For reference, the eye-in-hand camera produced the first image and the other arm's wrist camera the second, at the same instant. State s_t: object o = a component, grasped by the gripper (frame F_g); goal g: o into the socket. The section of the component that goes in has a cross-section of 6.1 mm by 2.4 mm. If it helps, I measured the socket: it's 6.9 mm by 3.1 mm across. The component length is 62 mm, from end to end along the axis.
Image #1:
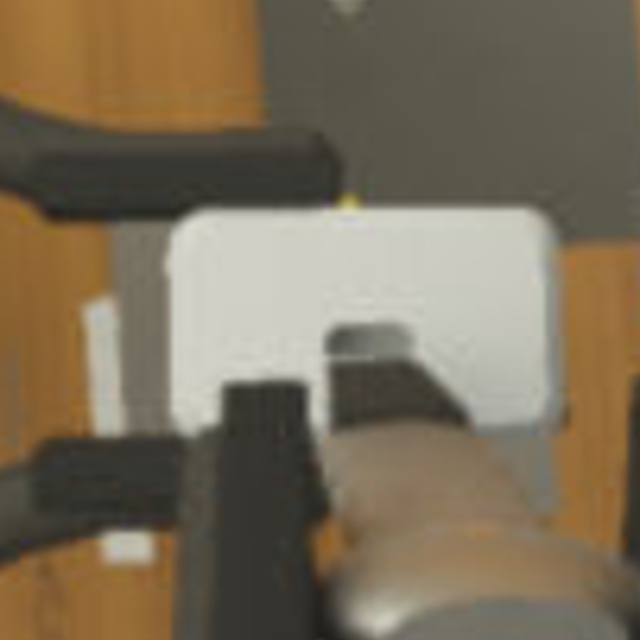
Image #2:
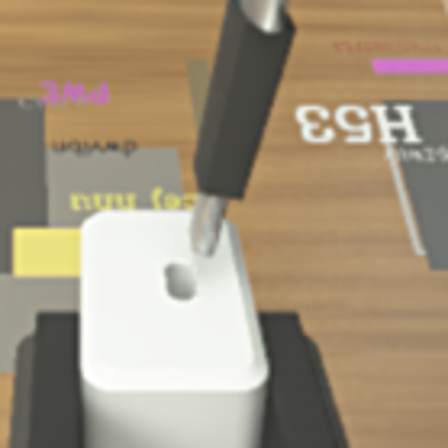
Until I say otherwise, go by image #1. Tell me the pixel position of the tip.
(364, 370)
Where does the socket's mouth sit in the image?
(369, 345)
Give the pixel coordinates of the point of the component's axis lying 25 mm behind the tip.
(405, 452)
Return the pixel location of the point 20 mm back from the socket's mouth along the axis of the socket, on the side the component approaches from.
(379, 347)
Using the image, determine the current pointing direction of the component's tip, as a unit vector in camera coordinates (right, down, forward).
[-0.04, -0.03, 1.00]
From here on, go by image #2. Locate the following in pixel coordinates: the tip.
(201, 242)
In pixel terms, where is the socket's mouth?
(180, 279)
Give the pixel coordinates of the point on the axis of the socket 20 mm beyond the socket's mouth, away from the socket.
(189, 109)
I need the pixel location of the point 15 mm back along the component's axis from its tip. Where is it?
(236, 109)
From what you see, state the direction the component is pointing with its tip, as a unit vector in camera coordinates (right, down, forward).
[-0.18, 0.90, 0.39]
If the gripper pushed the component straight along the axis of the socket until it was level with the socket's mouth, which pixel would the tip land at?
(198, 283)
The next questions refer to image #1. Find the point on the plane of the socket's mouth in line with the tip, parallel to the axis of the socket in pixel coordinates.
(362, 369)
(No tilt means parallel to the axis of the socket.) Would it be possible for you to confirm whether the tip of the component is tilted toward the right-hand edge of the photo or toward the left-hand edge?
It is tilted toward the left-hand edge.
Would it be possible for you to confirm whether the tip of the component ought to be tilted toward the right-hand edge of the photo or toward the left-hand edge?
It ought to be tilted toward the right-hand edge.
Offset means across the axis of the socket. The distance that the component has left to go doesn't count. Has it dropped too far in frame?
Yes
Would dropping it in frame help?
No
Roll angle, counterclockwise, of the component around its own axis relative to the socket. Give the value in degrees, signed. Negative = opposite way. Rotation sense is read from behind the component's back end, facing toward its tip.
0
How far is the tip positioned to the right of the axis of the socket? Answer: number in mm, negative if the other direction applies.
-0.6
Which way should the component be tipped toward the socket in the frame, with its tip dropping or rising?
dropping
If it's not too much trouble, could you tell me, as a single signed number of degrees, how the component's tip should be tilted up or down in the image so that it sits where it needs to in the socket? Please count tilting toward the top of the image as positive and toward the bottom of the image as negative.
-11°
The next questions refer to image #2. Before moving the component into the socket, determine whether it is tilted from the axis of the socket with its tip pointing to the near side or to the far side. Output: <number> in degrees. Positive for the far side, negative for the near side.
-5
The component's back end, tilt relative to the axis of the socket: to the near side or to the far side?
Far side
